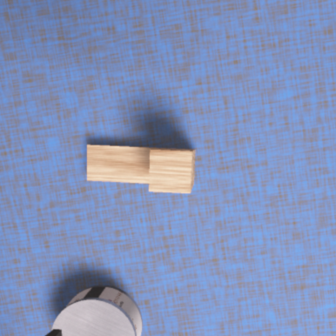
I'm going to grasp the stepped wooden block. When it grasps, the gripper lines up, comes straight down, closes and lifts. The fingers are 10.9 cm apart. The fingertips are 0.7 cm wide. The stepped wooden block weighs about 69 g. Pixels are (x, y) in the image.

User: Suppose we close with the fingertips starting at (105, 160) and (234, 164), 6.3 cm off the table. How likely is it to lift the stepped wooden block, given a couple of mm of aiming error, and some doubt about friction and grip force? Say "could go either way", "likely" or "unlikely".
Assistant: could go either way
